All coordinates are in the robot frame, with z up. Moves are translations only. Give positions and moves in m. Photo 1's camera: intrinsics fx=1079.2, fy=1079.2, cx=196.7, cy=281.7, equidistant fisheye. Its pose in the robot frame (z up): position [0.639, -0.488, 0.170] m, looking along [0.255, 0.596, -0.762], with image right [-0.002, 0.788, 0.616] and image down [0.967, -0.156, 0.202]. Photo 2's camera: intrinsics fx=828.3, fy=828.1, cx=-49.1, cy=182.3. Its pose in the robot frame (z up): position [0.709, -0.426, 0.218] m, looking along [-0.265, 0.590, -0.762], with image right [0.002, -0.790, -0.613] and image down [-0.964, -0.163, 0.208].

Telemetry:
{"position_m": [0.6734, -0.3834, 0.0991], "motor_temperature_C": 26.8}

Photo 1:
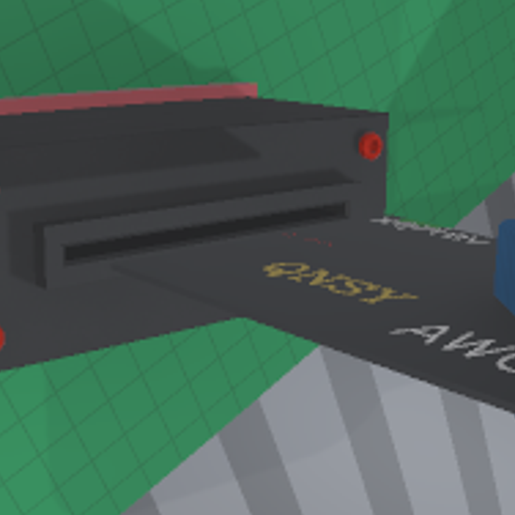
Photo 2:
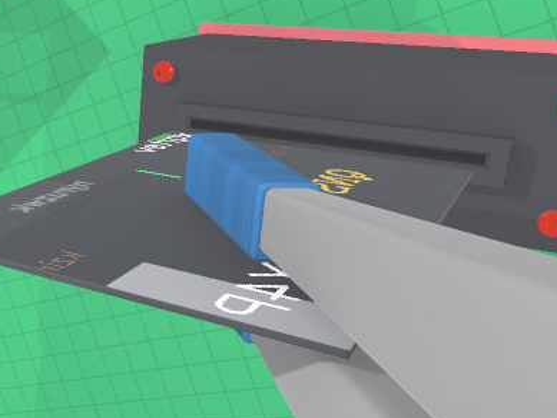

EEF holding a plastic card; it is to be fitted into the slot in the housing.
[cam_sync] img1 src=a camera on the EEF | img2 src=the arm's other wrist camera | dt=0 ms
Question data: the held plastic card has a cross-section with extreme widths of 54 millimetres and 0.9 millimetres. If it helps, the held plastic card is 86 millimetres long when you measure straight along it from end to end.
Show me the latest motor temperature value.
26.8 C
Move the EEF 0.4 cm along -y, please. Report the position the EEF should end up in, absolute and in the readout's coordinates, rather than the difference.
[0.6734, -0.3874, 0.0991]
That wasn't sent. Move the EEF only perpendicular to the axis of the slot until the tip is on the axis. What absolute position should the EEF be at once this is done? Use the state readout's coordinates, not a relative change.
[0.6736, -0.3836, 0.0991]
